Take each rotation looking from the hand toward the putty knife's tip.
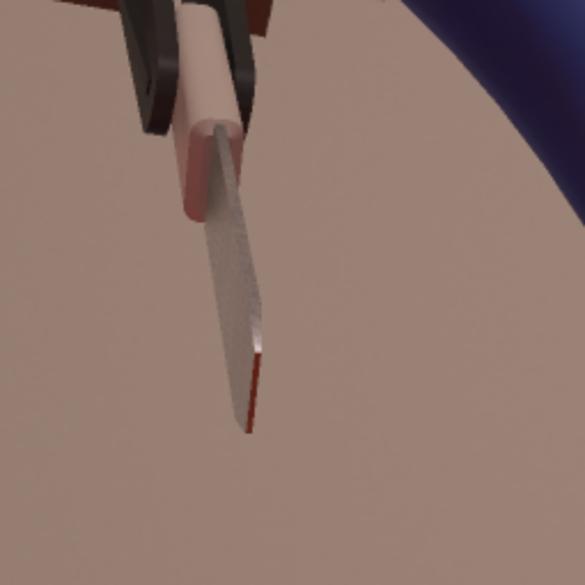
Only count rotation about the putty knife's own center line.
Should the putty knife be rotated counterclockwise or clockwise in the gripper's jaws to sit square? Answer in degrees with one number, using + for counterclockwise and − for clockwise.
5
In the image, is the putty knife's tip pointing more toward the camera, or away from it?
Toward
